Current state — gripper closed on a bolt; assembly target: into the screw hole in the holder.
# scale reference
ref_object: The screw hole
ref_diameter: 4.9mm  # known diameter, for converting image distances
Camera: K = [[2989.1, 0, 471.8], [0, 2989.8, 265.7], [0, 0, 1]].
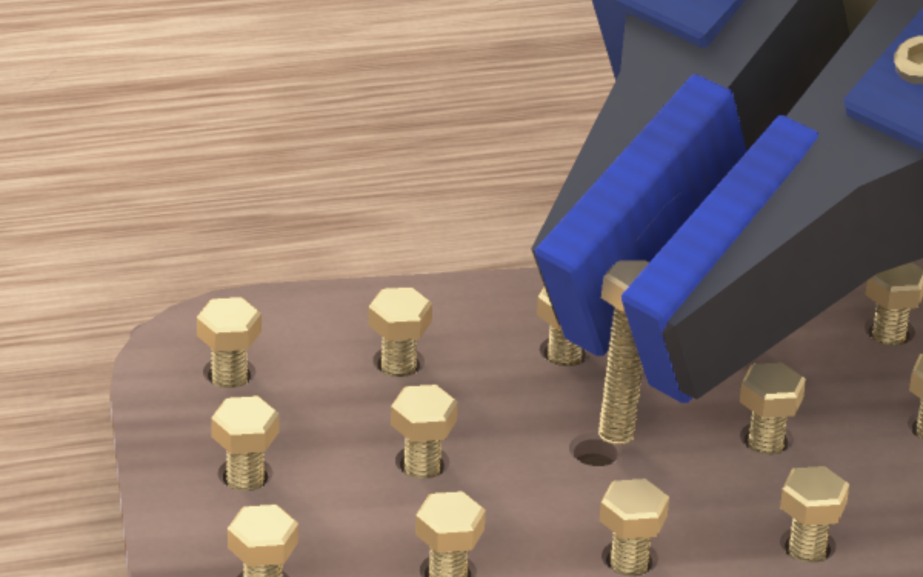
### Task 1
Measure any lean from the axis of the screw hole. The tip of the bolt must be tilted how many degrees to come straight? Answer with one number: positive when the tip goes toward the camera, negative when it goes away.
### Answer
-6°
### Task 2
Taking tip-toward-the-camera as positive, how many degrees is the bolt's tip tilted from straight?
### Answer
6 degrees
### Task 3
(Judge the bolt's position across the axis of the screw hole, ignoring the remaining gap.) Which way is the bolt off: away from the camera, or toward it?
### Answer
away
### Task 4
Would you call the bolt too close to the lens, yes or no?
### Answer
No
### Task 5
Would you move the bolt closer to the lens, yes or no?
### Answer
Yes
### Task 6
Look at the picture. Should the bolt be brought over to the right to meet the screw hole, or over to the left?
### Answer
left
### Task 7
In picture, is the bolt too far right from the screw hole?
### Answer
Yes
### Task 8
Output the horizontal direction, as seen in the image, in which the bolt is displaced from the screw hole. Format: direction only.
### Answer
right
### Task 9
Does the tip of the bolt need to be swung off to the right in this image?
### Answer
Yes.
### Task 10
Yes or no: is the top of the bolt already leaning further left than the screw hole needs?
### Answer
no
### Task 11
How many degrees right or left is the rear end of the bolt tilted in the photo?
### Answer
2° right.
